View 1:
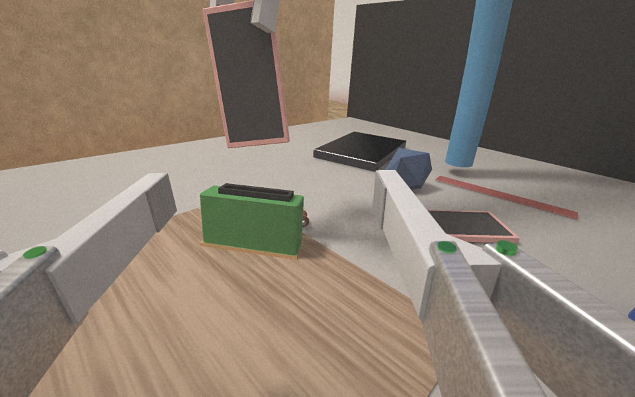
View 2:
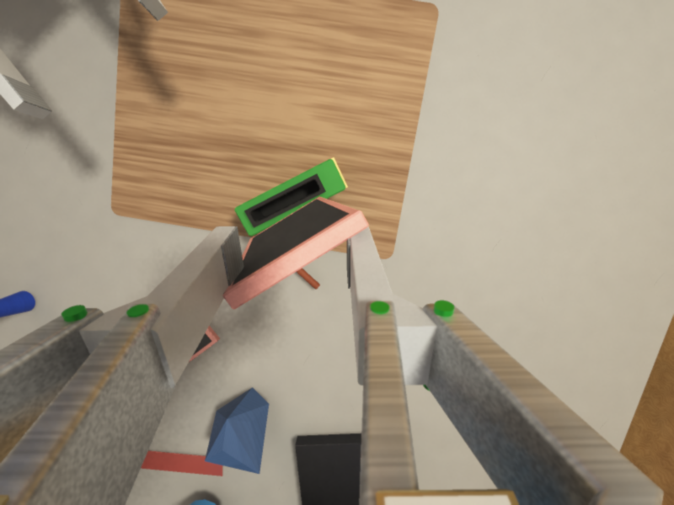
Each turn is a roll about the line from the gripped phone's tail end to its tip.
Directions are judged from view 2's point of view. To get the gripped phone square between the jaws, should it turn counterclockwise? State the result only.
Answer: no
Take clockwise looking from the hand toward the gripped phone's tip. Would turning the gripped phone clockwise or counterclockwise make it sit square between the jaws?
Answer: clockwise
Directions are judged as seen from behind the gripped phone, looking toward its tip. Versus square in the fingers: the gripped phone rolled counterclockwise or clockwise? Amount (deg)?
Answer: 29.6 degrees counterclockwise
